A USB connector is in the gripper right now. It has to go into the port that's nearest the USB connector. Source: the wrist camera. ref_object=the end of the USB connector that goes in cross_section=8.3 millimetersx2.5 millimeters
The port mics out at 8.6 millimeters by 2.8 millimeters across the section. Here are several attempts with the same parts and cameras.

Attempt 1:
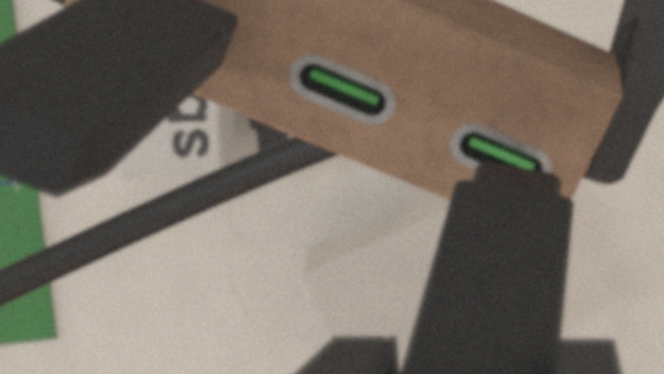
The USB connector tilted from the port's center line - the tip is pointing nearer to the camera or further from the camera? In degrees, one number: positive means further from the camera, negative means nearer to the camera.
-7.5
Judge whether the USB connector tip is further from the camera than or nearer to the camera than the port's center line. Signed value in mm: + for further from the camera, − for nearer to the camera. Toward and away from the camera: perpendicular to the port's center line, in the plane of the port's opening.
0.3
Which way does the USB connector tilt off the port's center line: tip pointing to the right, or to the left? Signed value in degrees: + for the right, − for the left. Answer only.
1.2

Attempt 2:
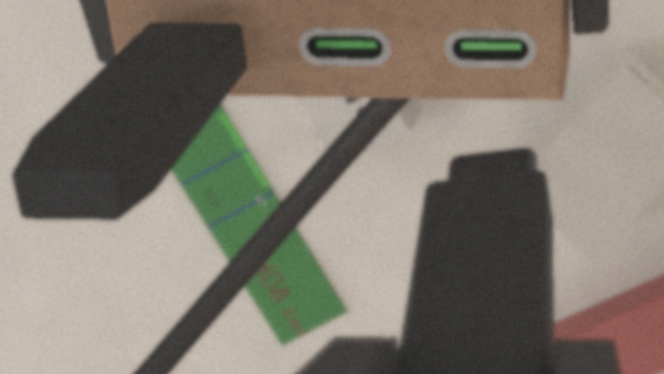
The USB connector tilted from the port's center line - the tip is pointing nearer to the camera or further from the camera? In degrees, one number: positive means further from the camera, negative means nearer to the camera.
-2.2
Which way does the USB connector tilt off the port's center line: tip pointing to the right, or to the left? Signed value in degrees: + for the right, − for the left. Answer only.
-4.6

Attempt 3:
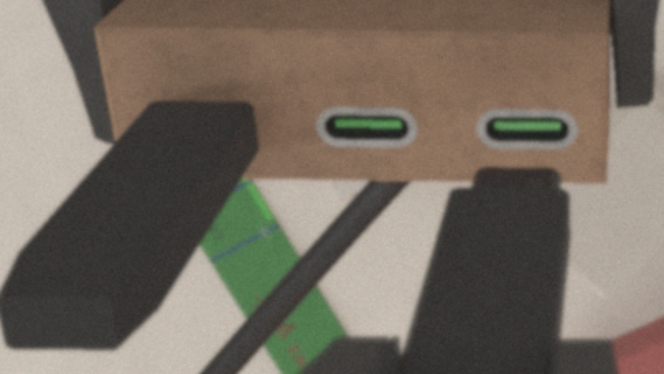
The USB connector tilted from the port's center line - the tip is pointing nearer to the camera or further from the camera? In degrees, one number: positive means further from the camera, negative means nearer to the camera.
0.0
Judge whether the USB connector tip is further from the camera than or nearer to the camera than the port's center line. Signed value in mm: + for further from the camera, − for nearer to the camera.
0.0
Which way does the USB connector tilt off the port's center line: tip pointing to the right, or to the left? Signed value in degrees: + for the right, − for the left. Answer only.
0.0

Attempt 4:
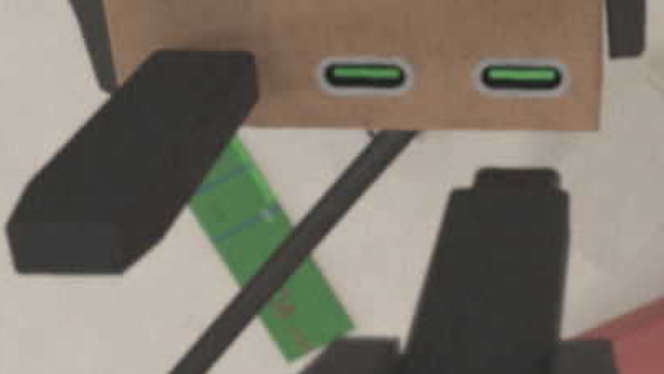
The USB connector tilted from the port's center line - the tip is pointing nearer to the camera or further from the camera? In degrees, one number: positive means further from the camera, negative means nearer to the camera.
0.0
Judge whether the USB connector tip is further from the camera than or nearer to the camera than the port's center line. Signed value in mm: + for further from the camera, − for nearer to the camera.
3.3
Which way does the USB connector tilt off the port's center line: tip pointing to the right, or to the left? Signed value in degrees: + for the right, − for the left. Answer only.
0.0
